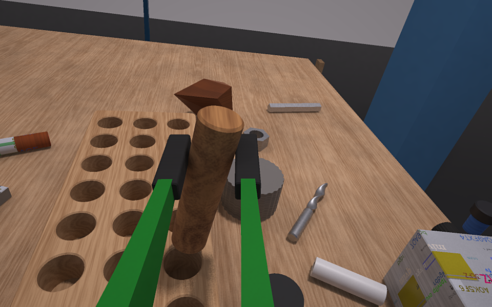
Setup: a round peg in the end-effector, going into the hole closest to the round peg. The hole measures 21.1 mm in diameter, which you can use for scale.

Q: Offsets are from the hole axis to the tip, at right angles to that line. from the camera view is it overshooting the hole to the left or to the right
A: to the right
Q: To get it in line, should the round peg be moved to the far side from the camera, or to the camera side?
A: To the camera side, 7 mm.
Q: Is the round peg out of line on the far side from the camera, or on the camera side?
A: On the far side from the camera, 7 mm.
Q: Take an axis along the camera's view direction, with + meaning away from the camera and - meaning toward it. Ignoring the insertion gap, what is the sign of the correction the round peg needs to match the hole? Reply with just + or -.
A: -
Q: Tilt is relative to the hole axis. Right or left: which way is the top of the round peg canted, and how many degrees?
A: Right, 7.4 degrees
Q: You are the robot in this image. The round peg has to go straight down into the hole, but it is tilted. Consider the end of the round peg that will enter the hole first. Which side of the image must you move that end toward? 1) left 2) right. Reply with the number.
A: 2
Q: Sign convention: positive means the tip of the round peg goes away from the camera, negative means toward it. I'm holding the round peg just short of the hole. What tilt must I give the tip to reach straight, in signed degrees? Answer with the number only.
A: -1.8
